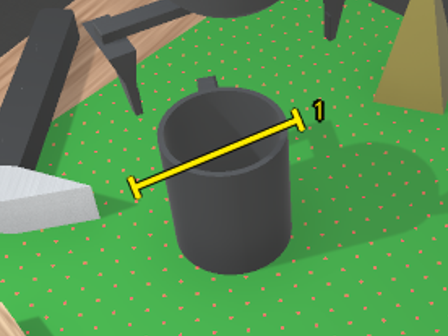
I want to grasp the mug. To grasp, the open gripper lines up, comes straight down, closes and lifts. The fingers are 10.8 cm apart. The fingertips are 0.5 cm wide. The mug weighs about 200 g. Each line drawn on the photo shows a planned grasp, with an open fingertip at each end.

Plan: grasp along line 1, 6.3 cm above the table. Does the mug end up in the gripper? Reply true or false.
true
